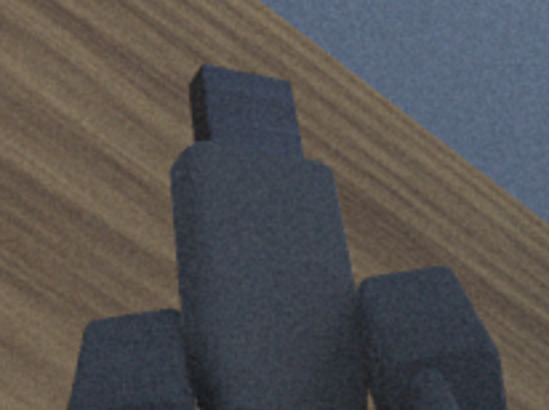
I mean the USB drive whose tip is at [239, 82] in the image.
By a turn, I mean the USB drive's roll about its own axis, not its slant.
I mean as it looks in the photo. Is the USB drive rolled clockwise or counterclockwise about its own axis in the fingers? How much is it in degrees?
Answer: Clockwise, 29.4°

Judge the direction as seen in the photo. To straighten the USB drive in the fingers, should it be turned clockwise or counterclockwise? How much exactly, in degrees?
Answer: Counterclockwise, 29.4°

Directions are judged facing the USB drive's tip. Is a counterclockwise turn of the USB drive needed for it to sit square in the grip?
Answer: No

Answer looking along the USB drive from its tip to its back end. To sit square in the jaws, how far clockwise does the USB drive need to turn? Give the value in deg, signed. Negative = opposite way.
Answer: 29.4
